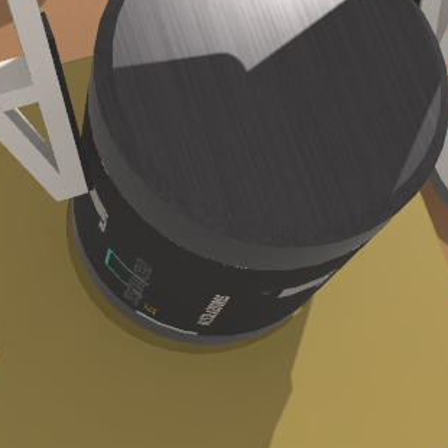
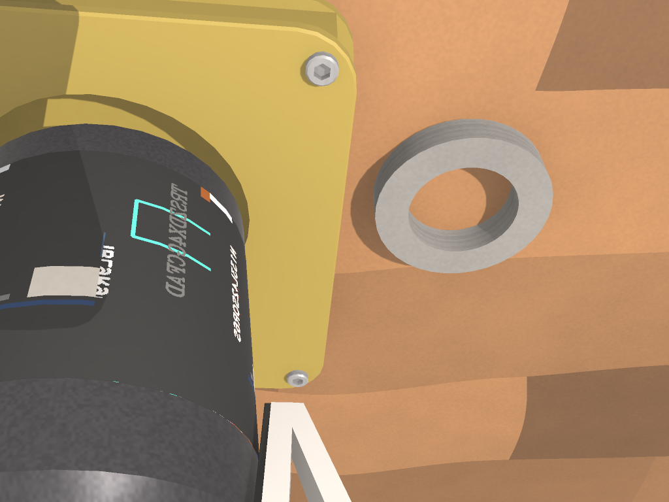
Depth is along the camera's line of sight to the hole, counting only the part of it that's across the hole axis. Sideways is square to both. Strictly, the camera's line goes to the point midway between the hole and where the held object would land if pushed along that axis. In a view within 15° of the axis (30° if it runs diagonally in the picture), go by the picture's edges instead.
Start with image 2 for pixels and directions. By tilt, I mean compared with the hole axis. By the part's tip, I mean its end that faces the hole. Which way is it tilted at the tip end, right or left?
left
